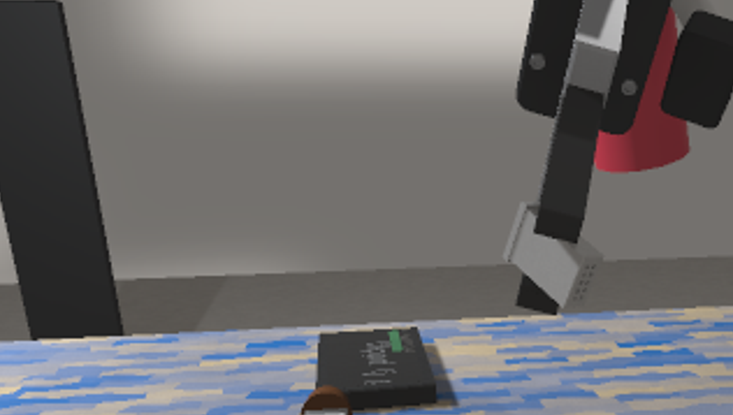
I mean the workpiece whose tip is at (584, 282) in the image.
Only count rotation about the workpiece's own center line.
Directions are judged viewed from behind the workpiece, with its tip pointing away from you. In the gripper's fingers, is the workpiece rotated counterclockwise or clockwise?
counterclockwise

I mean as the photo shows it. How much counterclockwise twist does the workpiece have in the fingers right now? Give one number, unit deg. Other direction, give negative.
-13

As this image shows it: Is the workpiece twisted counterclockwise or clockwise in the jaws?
clockwise
